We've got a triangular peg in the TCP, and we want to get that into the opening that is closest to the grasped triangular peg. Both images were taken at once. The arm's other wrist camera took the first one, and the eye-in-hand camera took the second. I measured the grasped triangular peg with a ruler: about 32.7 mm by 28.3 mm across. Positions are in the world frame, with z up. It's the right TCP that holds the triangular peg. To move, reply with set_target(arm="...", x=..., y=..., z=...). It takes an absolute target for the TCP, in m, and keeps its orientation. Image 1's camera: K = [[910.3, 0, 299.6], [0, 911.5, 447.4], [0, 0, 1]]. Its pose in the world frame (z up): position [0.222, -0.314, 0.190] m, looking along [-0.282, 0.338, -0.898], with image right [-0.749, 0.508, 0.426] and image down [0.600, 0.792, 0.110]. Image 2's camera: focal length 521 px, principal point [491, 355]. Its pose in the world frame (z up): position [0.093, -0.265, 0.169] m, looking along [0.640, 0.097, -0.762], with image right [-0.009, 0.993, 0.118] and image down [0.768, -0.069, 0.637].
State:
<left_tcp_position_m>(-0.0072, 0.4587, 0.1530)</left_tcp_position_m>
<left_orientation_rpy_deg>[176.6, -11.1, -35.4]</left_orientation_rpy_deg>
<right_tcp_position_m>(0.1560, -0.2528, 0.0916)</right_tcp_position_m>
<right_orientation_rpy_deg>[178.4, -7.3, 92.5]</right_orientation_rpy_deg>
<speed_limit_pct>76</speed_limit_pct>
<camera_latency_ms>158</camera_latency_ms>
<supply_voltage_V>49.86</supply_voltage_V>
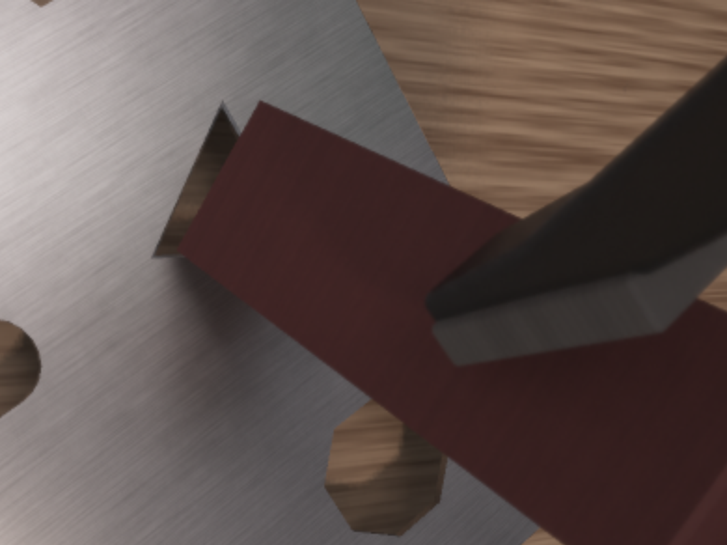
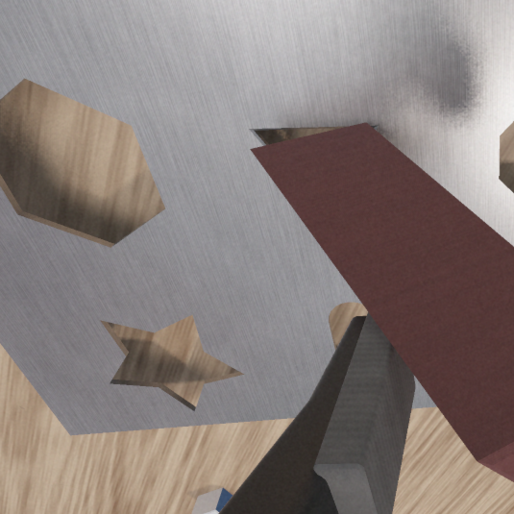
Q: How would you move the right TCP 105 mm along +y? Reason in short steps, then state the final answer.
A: Now at (0.1560, -0.2528, 0.0916)
Move by (0.0000, 0.1050, 0.0000)
x: 0.1560 + 0.0000 = 0.1560
y: -0.2528 + 0.1050 = -0.1478
z: 0.0916 + 0.0000 = 0.0916
Answer: set_target(arm="right", x=0.1560, y=-0.1478, z=0.0916)
